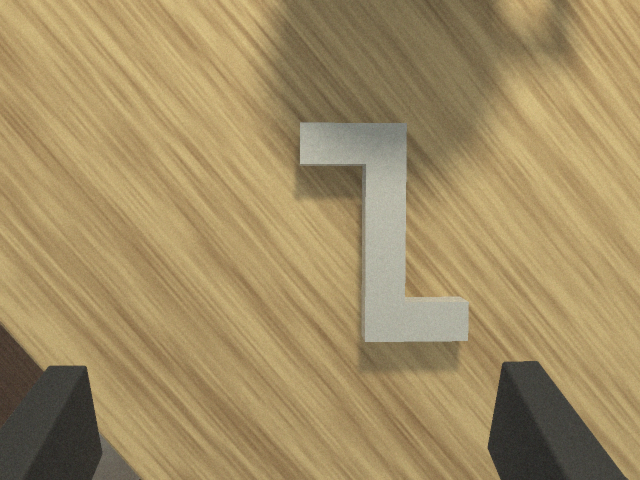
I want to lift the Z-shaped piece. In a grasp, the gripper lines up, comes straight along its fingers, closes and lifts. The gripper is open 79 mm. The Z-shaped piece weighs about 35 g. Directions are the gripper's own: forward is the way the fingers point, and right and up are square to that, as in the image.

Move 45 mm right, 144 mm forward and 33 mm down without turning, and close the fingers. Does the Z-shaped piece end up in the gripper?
Yes
